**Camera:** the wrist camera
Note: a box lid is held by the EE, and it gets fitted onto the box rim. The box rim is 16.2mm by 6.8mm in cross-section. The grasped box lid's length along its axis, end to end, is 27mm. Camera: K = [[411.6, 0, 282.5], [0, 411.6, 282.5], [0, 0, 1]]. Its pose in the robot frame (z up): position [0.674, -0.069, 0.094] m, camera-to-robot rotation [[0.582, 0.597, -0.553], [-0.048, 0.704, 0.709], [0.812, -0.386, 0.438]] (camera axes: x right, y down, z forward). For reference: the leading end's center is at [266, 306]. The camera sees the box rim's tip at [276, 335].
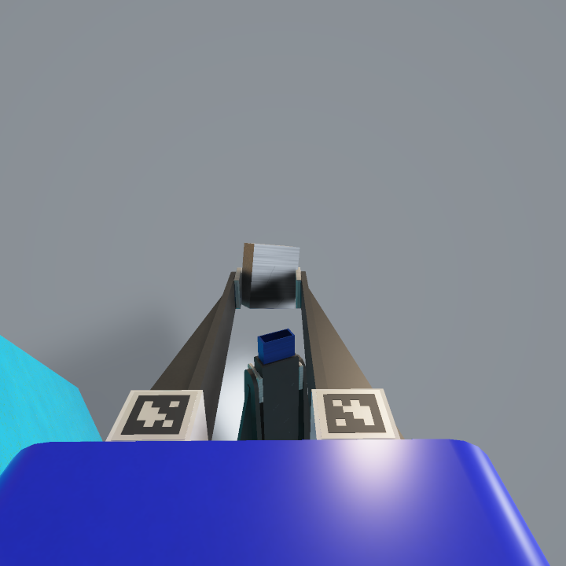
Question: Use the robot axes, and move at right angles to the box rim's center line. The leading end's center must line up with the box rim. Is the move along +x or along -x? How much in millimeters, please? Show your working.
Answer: Move right ≈ 4.0 mm, along [0.55, -0.04, 0.83]
Move to the far side ≈ 1.8 mm, along [-0.77, 0.35, 0.53]
x: 4.0 × 0.55 + 1.8 × -0.77 = 0.8 mm
Final answer: 0.8 mm +x
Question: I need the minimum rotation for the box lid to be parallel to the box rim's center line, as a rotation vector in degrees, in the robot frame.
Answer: [15, -3, 12]
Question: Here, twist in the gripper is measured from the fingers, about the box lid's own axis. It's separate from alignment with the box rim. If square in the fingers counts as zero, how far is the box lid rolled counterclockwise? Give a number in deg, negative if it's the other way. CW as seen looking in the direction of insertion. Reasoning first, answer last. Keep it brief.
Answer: Across its leading end, its midline runs from [244, 306] to [288, 306]
Square in the fingers, that would run from [242, 304] to [290, 308]
So it's rolled about 26° counterclockwise
Final answer: +26
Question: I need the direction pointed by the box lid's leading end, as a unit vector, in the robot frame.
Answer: [0.48, 0.78, -0.41]
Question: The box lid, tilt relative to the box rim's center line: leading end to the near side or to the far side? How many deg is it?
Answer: 19 deg to the near side
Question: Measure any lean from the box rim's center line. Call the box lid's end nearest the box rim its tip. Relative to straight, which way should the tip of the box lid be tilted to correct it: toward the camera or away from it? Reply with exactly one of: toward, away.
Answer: away
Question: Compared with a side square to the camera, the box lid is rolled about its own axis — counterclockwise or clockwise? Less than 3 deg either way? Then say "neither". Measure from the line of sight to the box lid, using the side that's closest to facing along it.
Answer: Counterclockwise
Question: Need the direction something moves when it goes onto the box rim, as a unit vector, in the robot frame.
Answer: [0.31, 0.94, -0.16]
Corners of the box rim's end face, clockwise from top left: [257, 336], [288, 328], [294, 335], [263, 343]
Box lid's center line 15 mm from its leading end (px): [269, 273]
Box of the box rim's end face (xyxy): [257, 328, 294, 343]
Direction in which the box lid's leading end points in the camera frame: [-0.08, 0.99, 0.10]
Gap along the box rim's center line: 16.6 mm
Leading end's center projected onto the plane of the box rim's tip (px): [267, 338]
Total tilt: 20 deg
